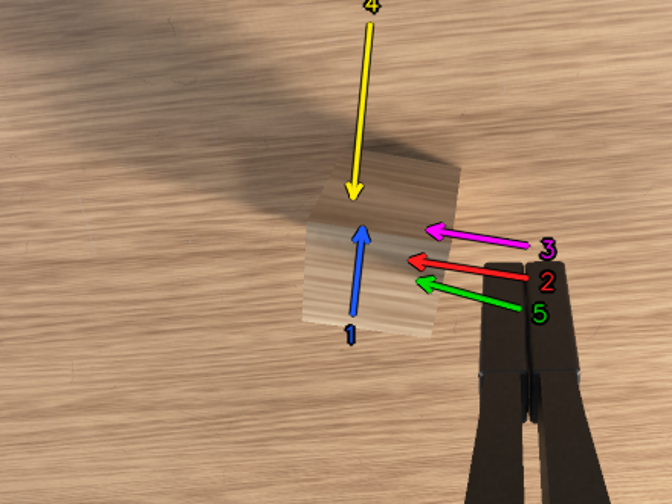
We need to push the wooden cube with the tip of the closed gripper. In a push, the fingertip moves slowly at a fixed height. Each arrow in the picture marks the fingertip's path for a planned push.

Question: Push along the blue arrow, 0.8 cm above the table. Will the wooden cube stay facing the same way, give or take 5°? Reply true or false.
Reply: false
